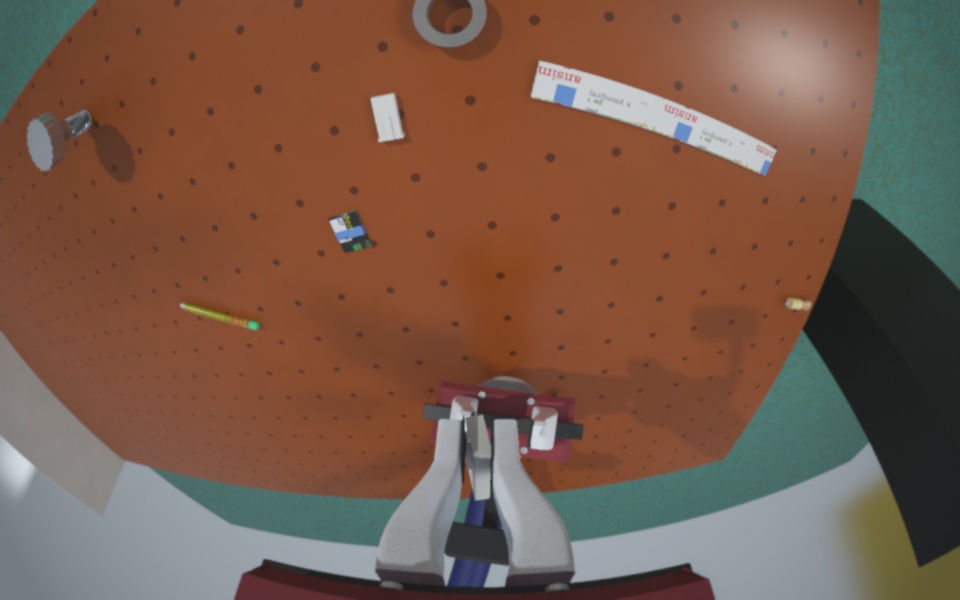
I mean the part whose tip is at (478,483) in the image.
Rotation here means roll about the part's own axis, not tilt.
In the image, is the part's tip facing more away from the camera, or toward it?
Away
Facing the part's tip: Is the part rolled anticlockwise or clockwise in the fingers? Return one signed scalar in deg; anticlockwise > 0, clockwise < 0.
-11
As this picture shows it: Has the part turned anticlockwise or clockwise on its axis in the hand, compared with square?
Anticlockwise
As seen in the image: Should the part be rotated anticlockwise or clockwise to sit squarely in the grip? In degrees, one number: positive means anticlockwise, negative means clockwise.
-11
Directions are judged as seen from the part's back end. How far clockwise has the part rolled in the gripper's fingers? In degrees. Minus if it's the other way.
-11
